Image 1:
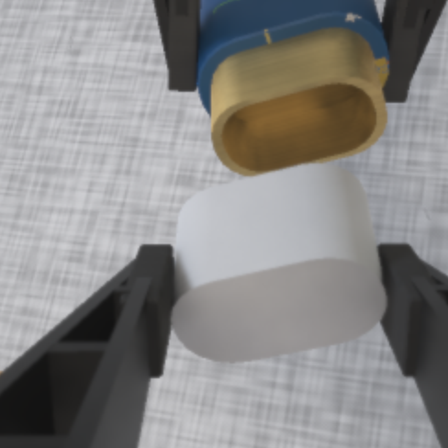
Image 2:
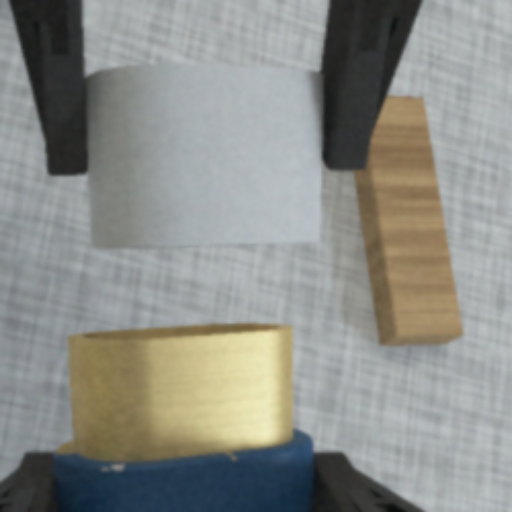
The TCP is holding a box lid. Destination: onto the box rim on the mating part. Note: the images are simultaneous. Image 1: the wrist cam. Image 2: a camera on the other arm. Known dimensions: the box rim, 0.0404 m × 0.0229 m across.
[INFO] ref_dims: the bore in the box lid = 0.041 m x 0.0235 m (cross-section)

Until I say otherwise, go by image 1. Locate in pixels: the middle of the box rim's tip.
(298, 129)

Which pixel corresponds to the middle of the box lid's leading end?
(272, 217)

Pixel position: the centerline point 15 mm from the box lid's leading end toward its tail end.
(274, 264)

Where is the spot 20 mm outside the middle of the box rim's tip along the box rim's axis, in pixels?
(305, 188)

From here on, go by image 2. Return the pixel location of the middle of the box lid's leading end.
(206, 244)

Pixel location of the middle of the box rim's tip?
(181, 331)

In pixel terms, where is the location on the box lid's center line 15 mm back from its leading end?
(205, 161)

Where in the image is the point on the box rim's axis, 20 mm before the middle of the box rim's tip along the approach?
(178, 214)

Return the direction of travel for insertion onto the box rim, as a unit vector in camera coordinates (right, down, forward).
[0.04, 0.98, 0.21]

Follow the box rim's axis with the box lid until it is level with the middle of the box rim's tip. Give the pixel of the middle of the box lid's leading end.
(207, 324)

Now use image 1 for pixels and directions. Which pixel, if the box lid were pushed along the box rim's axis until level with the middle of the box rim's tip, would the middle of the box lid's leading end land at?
(269, 174)

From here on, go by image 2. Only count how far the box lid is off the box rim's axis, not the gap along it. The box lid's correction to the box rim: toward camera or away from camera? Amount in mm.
Toward camera, 14.1 mm.

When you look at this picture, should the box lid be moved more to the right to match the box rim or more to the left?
left

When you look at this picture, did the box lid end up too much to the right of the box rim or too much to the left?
right

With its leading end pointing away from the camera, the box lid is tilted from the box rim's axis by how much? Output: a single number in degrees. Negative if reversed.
2

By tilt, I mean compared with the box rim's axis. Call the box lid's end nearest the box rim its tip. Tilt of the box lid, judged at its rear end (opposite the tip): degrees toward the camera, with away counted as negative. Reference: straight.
2°

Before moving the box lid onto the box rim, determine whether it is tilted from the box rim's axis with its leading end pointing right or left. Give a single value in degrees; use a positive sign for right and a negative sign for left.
-1

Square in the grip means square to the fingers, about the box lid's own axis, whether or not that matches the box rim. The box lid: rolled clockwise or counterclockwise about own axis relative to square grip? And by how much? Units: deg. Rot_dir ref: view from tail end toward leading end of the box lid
Counterclockwise, 17 deg
